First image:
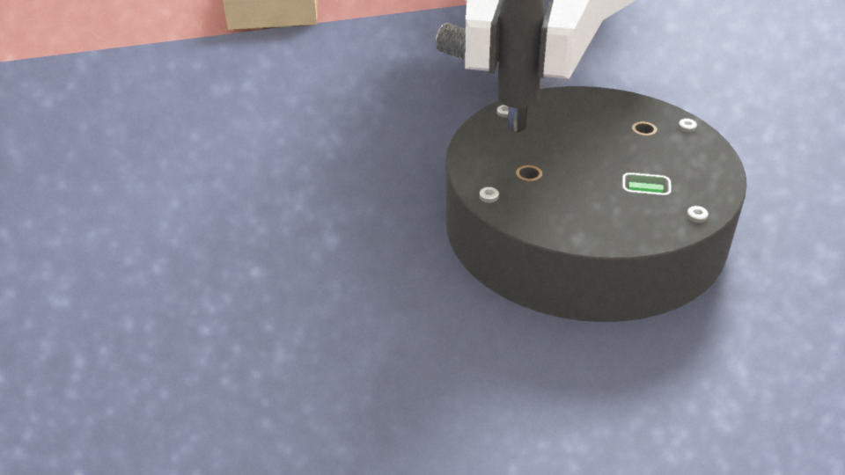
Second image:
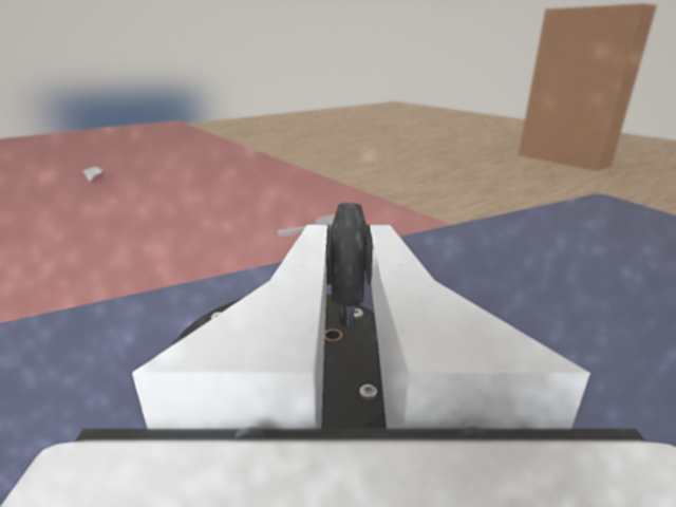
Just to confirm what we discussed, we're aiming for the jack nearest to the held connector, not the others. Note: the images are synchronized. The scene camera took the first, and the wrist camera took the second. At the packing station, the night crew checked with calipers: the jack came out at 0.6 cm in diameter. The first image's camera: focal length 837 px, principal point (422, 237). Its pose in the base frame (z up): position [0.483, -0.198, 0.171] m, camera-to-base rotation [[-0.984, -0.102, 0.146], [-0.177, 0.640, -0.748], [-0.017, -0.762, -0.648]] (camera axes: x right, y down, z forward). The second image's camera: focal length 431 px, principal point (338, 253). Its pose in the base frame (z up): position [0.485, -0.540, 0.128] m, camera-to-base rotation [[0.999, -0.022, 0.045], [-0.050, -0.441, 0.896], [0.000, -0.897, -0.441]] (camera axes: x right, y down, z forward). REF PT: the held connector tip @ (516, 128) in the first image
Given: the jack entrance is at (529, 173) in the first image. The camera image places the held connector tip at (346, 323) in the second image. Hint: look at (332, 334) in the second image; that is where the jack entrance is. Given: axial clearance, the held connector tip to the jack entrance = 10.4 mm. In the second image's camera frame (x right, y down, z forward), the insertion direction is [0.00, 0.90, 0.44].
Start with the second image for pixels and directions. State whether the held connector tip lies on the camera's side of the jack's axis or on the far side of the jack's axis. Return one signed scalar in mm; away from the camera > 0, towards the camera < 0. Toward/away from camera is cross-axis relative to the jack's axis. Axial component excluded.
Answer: -7

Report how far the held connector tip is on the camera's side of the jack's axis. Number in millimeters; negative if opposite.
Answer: +7

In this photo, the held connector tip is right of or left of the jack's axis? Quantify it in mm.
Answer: 5 mm right

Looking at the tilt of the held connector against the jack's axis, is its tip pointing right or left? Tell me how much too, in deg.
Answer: 1° left

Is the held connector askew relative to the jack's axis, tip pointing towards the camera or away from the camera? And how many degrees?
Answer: 2° towards

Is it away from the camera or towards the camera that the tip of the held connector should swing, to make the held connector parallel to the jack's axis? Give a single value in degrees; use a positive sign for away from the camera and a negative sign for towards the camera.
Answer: +2
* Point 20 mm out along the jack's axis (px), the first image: (533, 115)
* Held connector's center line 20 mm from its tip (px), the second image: (348, 275)
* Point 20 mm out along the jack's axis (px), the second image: (332, 291)
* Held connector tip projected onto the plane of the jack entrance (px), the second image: (346, 346)
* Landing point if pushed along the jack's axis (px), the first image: (514, 157)

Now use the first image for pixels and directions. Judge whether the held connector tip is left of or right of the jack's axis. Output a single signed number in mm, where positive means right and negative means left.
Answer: -5

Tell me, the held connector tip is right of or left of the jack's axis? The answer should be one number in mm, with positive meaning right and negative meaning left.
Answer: -5

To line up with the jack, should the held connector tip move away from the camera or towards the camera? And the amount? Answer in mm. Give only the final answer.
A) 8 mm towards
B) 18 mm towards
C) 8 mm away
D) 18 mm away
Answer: A

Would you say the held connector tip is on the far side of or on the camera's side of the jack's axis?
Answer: Far side

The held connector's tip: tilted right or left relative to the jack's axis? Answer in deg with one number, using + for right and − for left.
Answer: +1
